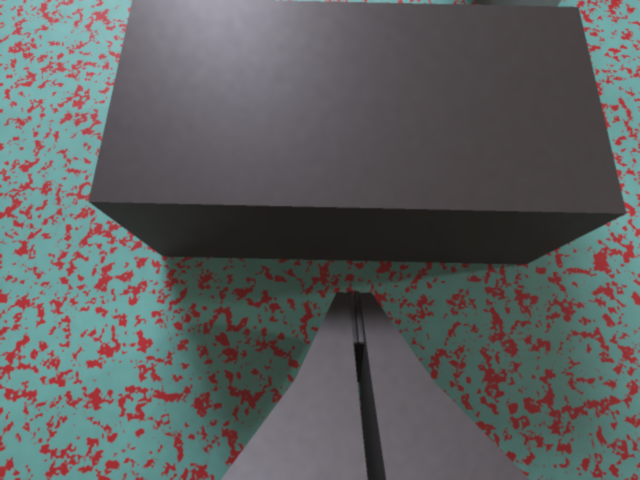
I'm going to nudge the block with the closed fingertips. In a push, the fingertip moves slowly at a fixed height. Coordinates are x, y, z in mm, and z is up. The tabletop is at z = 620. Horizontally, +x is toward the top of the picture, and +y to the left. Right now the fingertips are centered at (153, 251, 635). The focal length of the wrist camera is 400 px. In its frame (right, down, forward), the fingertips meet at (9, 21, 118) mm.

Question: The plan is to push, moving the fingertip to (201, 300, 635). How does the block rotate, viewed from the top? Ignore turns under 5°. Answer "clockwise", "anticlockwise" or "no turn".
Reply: clockwise

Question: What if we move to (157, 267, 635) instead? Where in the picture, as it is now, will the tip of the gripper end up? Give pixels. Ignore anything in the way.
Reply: (297, 295)
